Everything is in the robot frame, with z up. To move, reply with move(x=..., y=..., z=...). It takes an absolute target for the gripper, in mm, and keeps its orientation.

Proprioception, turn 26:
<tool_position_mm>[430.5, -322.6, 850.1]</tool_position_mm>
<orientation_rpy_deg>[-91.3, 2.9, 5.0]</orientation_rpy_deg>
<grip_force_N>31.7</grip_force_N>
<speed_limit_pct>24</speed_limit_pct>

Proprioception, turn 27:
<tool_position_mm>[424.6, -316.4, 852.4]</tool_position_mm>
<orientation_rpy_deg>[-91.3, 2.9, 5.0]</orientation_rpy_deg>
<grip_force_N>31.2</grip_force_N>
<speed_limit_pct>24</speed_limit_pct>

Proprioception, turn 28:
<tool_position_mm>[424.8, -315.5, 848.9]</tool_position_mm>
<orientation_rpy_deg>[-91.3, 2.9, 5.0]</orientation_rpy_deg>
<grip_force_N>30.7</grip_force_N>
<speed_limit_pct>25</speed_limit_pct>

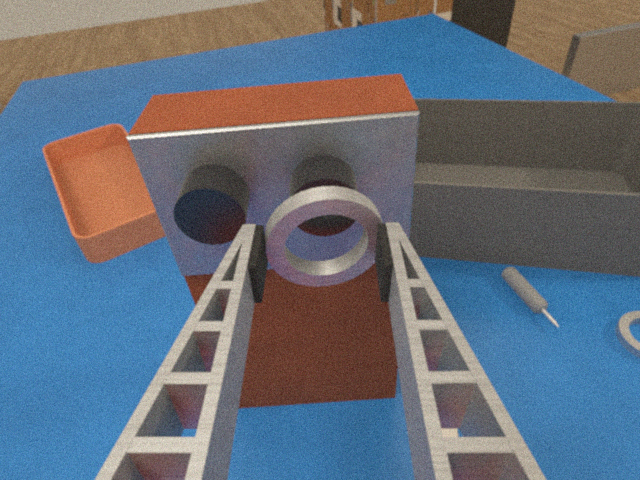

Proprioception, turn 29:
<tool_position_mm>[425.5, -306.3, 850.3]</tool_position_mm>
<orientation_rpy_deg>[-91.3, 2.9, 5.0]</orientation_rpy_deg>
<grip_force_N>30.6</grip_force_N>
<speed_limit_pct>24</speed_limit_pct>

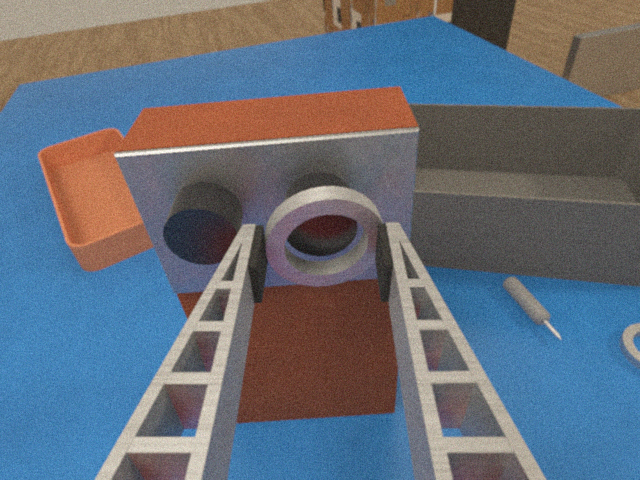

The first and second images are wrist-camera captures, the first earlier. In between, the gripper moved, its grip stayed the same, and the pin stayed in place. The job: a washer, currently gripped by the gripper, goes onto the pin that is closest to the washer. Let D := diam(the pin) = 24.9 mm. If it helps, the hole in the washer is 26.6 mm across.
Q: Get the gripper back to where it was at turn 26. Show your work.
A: Now at [425.5, -306.3, 850.3]
Move by [5.0, -16.3, -0.2]
x: 425.5 + 5.0 = 430.5
y: -306.3 - 16.3 = -322.6
z: 850.3 - 0.2 = 850.1
Final answer: move(x=430.5, y=-322.6, z=850.1)
